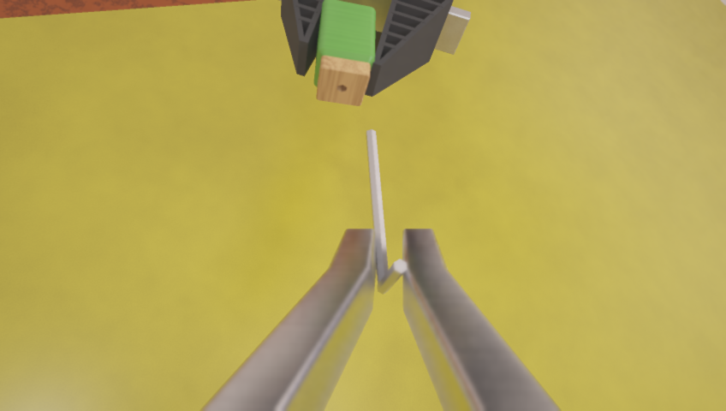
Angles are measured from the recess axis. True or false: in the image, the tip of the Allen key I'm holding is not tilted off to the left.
False

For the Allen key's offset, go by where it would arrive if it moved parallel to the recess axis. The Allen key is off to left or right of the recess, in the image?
Right

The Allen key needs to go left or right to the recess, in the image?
Left

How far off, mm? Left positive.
-10.7 mm

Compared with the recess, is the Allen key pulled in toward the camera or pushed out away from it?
Pushed out

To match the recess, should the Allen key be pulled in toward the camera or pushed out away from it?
Pulled in

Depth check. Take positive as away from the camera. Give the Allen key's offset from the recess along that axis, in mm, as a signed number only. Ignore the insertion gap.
+1.8
